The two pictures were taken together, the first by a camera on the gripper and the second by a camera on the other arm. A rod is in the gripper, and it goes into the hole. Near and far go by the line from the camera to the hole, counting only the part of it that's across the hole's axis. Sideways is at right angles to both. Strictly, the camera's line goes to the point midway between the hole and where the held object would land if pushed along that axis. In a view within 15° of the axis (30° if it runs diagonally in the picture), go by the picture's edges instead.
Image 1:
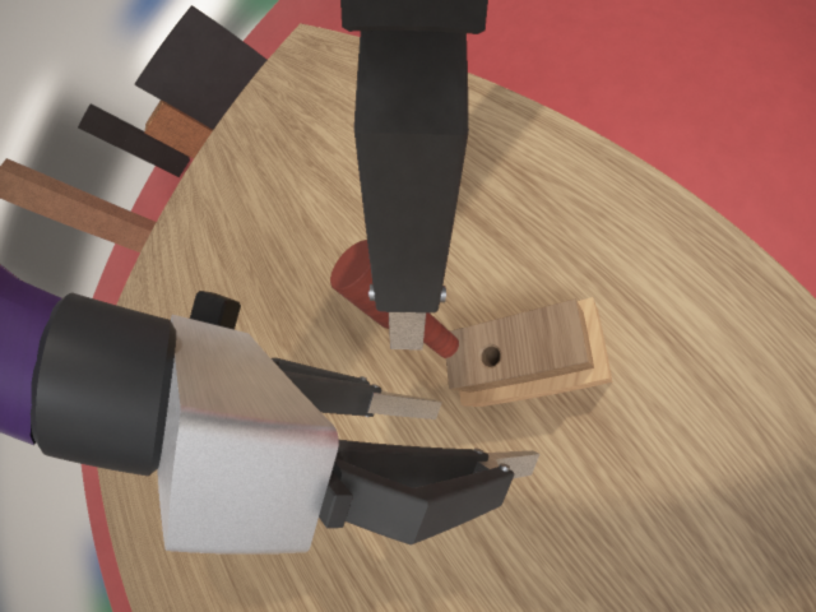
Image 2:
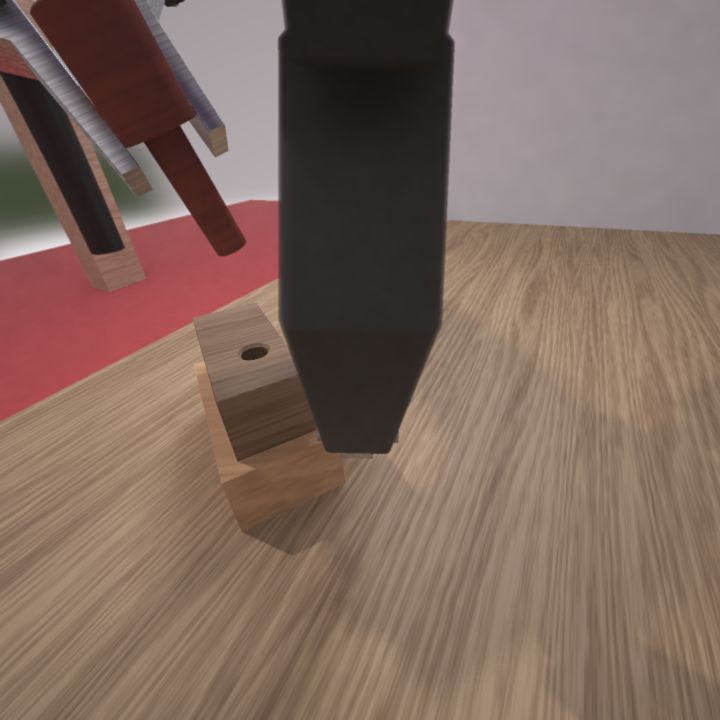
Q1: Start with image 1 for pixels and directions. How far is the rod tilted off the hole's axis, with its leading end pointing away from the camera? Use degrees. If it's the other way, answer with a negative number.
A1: -12

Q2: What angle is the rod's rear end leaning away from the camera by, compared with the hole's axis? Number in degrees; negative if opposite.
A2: +12

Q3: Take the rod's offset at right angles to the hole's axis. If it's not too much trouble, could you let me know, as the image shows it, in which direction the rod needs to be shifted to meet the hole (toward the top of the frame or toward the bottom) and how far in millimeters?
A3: Toward the top of the frame, 3 mm

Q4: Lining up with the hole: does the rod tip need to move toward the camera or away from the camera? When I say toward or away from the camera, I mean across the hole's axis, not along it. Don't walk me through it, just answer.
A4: toward

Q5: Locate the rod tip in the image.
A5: [448, 346]

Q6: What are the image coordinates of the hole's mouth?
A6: [489, 356]

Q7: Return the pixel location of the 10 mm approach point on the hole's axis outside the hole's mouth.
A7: [483, 353]

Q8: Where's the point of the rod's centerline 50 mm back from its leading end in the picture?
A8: [378, 286]

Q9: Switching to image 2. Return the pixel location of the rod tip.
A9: [232, 247]

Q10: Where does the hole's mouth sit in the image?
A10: [253, 351]

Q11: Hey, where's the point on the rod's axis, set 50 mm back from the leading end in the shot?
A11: [126, 75]

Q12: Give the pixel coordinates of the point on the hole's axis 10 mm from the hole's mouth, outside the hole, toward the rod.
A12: [248, 331]

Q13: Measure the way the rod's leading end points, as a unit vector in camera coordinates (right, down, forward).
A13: [0.30, 0.67, 0.68]

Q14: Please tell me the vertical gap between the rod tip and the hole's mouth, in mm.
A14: 45 mm

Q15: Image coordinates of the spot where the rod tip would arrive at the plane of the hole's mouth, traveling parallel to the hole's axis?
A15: [258, 353]

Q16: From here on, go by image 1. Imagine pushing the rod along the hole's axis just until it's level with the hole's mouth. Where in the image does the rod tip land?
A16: [484, 359]
